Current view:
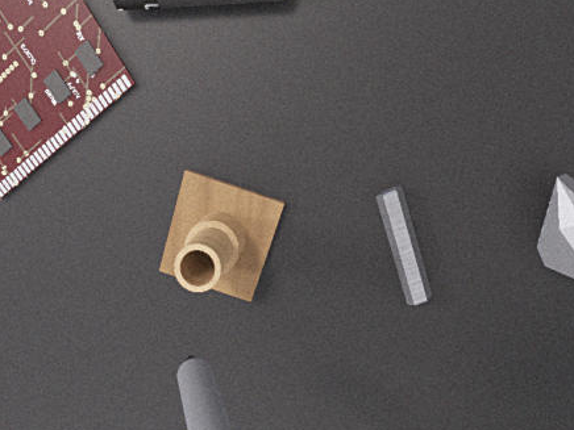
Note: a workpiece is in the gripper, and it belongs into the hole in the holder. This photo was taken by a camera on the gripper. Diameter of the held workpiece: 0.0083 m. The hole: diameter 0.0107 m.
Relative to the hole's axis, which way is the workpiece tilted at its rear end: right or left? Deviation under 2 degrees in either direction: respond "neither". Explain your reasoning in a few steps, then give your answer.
Leading end at (189, 355)
30 mm back along its center line: (203, 406)
If it were straight, that would be at (163, 405)
The difference has a component of 38.8 px right
At about 4.69 px/mm, that's 38.8 / 4.69 = 8.3 mm
Its rear end leans asin(8.3 / 30) = 16° that way, so its leading end points left
Final answer: Right
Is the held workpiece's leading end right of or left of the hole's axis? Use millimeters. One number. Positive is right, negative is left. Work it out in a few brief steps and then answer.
Leading end at (189, 355), hole at (197, 268)
Gap along the axis ≈ 42.6 mm
Pushed straight in, it lands at (216, 306)
Its miss has a component of 19.2 px right
Scale that way ≈ 3.32 px/mm
Offset = 19.2 / 3.32 = 5.8 mm
Final answer: 5.8
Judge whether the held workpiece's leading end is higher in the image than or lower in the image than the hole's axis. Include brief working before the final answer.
Leading end at (189, 355), hole at (197, 268)
Gap along the axis ≈ 42.6 mm
Pushed straight in, it lands at (216, 306)
Its miss has a component of 36.9 px down in the image
Scale that way ≈ 3.35 px/mm
Offset = 36.9 / 3.35 = 11.0 mm
Final answer: Lower
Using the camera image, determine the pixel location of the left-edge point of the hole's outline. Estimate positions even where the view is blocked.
(179, 267)
